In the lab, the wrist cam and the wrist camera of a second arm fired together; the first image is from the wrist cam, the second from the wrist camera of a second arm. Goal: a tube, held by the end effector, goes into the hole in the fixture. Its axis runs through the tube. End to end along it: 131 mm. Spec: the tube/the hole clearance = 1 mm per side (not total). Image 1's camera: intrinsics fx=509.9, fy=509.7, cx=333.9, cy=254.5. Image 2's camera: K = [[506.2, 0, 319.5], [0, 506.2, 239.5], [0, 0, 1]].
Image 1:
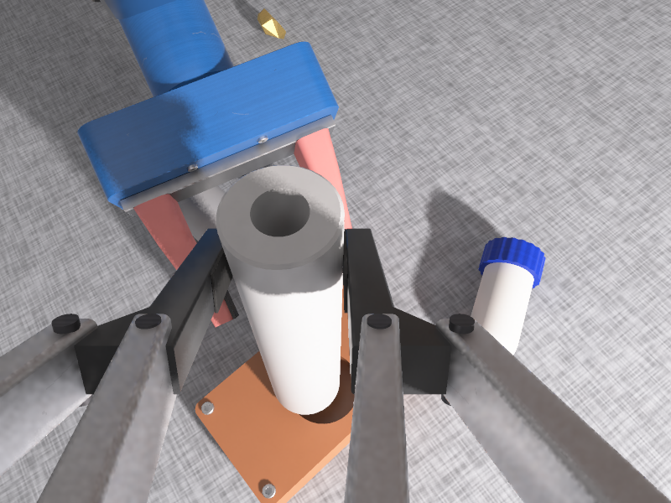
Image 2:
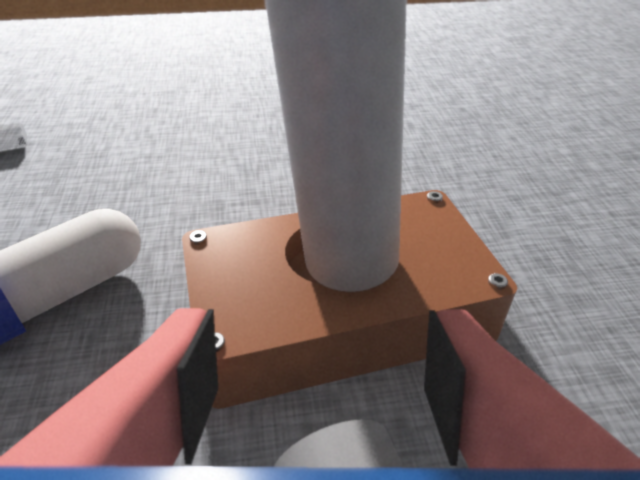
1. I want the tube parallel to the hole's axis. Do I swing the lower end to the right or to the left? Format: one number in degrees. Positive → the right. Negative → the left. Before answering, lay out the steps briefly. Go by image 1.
Lower end at [306, 380]
50 mm back along its center line: [299, 339]
If it were straight, that would be at [290, 349]
The difference has a component of 9.4 px to the right
At about 2.69 px/mm, that's 9.4 / 2.69 = 3.5 mm
Its back end leans asin(3.5 / 50) = 4° that way, so its lower end points to the left
Answer: 4
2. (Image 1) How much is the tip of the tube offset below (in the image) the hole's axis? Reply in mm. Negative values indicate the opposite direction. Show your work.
Lower end at [306, 380], hole at [323, 386]
Gap along the axis ≈ 2.8 mm
Pushed straight in, it lands at [307, 382]
Its miss has a component of 5.1 px toward the top of the picture
Scale that way ≈ 2.2 px/mm
Offset = 5.1 / 2.2 = 2.3 mm
Answer: -2.3
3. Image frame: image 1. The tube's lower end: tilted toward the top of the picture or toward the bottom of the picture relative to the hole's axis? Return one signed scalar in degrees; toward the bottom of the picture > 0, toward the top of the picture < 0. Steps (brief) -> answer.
Lower end at [306, 380]
50 mm back along its center line: [299, 339]
If it were straight, that would be at [290, 349]
The difference has a component of 9.8 px toward the top of the picture
At about 2.63 px/mm, that's 9.8 / 2.63 = 3.7 mm
Its back end leans asin(3.7 / 50) = 4° that way, so its lower end points toward the bottom of the picture
Answer: 4
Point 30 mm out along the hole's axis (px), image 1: [316, 370]
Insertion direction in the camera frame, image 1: [0.07, 0.45, 0.89]
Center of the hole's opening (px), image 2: [333, 250]
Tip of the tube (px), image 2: [352, 255]
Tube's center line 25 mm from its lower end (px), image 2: [348, 195]
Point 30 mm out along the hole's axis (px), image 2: [335, 176]
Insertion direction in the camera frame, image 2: [-0.01, 0.75, 0.66]
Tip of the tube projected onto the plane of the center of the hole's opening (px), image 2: [351, 261]
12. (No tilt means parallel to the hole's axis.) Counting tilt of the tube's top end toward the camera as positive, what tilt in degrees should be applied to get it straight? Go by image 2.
-2°
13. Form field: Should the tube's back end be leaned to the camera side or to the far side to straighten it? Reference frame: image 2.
The back end should be leaned 2° to the far side.
